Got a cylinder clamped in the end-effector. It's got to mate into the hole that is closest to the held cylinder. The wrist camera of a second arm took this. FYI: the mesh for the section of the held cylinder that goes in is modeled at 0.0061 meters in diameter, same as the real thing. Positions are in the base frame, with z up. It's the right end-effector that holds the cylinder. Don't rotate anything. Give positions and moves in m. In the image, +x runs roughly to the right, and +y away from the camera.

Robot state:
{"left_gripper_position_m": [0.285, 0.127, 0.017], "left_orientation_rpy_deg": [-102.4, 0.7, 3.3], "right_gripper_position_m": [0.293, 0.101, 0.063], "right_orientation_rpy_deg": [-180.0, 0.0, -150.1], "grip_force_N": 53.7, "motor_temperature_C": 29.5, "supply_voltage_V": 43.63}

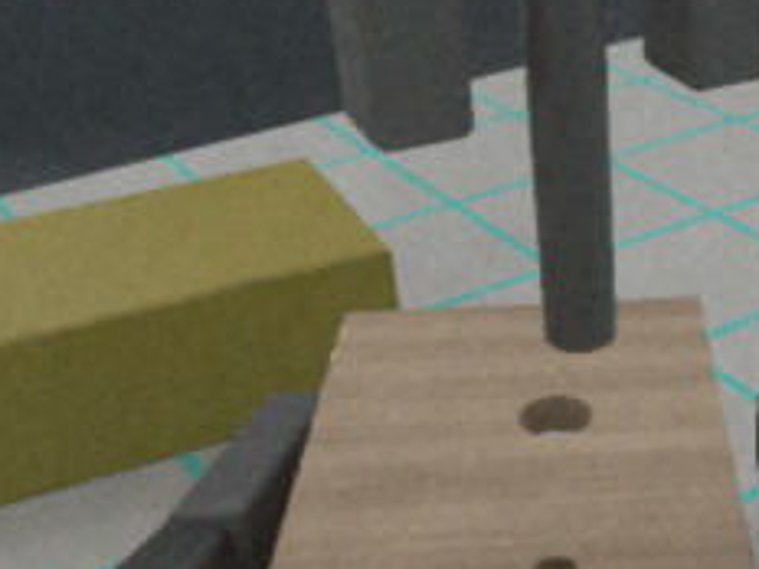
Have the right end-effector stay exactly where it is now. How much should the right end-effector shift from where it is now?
[0.000, 0.000, 0.000]
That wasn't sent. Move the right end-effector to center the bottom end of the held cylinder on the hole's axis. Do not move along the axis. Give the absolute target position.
[0.289, 0.107, 0.063]
